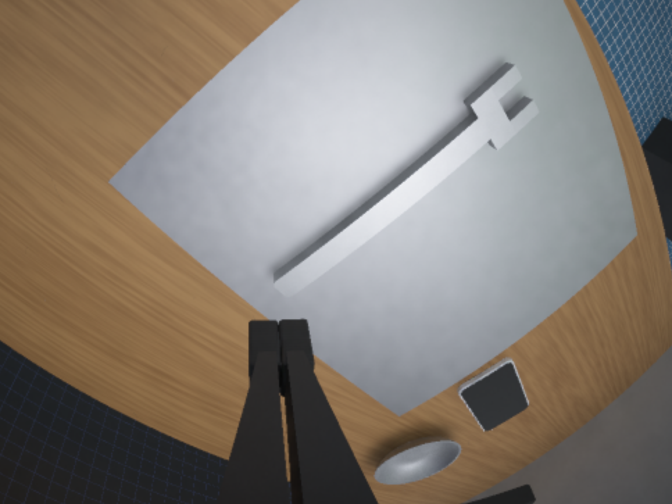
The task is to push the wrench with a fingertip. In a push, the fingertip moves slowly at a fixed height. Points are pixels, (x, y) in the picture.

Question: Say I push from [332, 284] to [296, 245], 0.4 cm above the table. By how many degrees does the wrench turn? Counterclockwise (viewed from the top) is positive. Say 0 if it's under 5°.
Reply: -15
